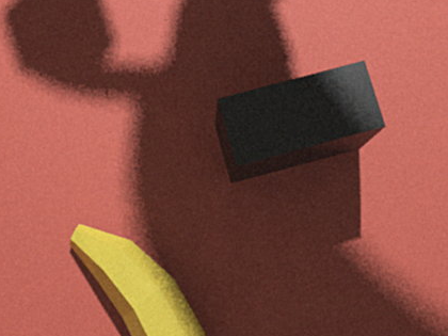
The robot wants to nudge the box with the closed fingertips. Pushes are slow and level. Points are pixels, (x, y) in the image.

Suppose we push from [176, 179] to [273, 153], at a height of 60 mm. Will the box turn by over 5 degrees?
Yes
